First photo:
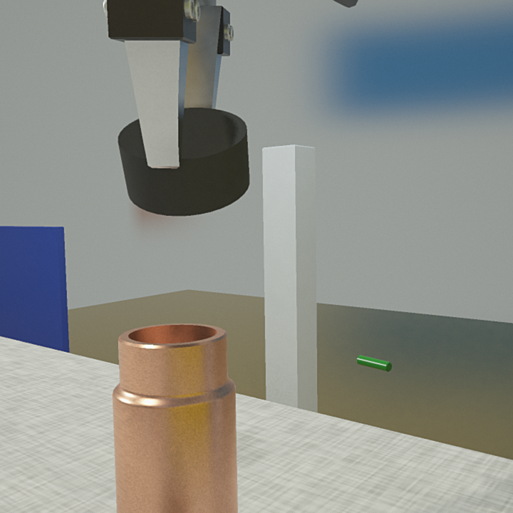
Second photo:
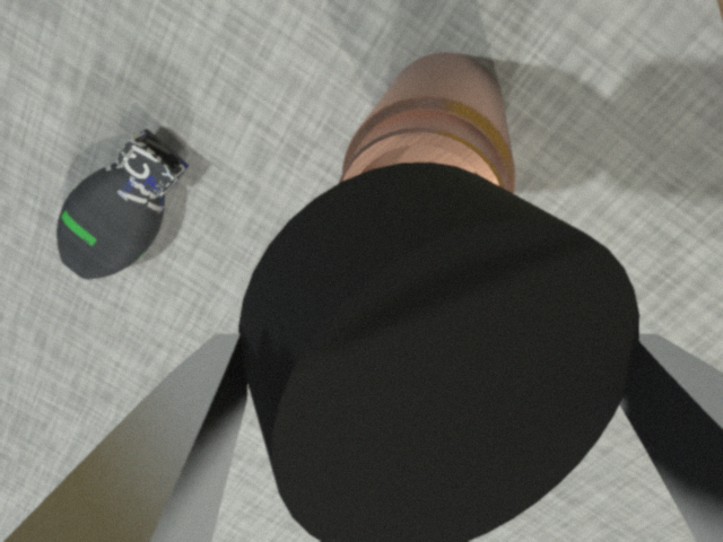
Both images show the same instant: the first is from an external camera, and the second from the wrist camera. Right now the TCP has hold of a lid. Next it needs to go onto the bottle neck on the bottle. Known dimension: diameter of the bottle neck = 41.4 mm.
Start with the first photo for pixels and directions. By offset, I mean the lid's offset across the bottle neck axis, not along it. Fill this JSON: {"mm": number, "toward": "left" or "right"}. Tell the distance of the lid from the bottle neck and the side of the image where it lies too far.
{"mm": 8, "toward": "right"}
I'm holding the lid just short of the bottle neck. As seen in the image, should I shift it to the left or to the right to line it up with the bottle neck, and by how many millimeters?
To the left, 8 mm
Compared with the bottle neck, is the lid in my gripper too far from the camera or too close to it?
It's too close to the camera.
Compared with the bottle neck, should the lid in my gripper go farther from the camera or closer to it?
It should go farther from the camera.
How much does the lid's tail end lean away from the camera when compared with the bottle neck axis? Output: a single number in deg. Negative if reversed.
-30
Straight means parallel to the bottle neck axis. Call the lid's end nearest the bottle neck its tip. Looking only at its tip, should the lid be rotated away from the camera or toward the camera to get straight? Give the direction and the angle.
Toward the camera, 30°
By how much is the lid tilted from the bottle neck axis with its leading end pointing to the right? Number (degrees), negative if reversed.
5
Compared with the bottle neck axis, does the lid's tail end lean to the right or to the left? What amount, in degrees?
5° left
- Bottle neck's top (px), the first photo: (173, 333)
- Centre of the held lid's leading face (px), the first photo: (189, 184)
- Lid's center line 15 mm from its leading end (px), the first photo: (184, 147)
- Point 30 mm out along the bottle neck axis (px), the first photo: (170, 255)
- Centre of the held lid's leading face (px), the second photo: (398, 316)
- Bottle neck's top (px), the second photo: (418, 215)
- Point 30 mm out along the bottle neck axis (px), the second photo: (403, 276)
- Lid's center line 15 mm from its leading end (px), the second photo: (447, 379)
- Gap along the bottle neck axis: 56 mm
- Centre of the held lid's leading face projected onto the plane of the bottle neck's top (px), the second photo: (429, 182)
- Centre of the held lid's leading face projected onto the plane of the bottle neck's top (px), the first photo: (193, 334)
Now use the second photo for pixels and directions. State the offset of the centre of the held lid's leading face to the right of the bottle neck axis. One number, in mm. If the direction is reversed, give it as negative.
1
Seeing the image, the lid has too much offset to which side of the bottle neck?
The right
